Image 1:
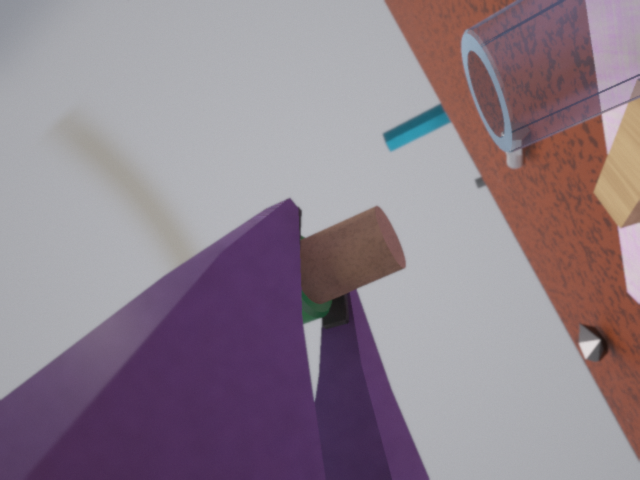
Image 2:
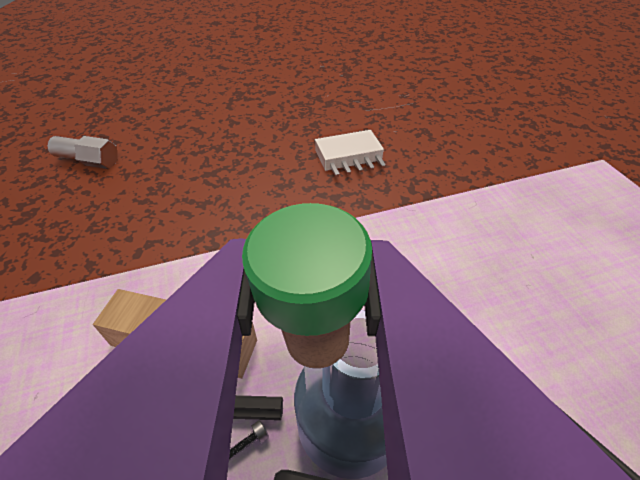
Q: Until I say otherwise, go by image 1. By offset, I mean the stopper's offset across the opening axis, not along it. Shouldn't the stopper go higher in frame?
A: Yes
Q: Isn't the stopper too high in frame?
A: No
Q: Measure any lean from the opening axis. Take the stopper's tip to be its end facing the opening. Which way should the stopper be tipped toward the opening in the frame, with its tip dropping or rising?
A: dropping
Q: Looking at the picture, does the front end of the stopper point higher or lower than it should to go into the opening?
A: higher
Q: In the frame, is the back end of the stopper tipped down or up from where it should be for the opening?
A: down
